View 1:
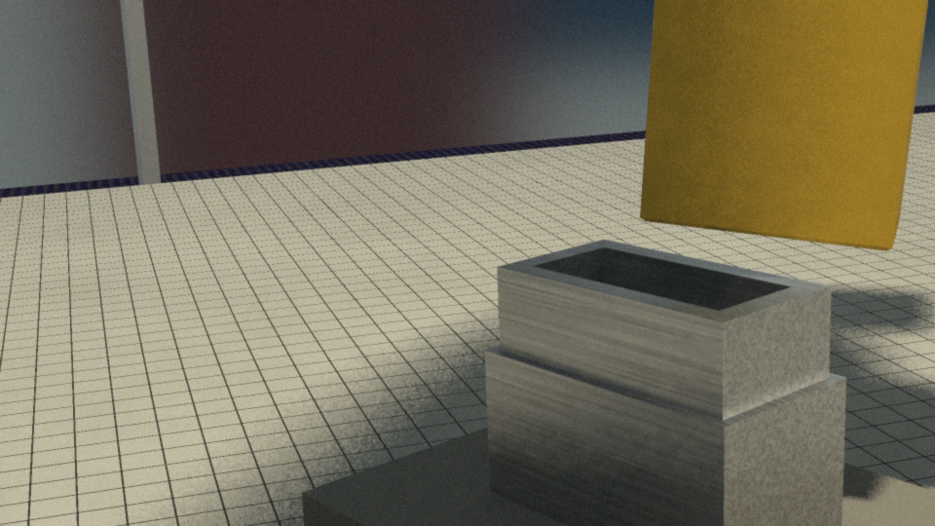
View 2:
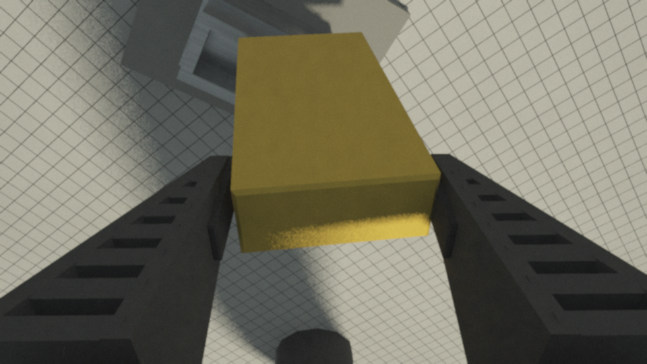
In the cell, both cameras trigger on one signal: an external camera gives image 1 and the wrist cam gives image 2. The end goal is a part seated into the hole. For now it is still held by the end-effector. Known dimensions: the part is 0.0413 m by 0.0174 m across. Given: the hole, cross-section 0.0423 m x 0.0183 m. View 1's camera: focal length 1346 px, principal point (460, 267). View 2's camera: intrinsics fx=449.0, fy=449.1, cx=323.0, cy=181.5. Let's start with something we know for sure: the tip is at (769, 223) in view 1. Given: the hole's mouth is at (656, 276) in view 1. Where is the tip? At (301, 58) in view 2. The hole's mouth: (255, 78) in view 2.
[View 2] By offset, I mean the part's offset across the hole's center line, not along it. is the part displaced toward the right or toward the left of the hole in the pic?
toward the right
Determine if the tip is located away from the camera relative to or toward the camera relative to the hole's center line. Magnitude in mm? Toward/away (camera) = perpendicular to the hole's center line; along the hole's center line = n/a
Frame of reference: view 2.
13 mm toward
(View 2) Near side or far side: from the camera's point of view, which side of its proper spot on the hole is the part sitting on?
Near side
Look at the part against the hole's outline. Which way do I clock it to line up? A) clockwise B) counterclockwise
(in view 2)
A
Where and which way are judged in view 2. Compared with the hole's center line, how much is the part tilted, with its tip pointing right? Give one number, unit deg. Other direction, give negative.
-5
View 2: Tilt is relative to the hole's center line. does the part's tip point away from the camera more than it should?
no
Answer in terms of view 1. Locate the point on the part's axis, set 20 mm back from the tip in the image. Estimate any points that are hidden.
(781, 108)
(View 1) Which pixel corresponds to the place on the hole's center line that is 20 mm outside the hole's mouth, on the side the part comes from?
(655, 160)
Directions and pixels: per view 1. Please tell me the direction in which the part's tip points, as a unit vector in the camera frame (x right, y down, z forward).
[-0.02, 0.95, 0.32]
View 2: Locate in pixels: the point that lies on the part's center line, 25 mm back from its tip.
(309, 91)
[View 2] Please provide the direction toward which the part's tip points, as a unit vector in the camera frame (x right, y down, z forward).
[-0.13, -0.61, 0.78]
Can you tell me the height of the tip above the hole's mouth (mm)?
8
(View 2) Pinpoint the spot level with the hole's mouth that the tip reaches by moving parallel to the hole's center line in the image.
(301, 51)
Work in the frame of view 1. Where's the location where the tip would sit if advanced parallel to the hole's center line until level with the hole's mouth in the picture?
(769, 266)
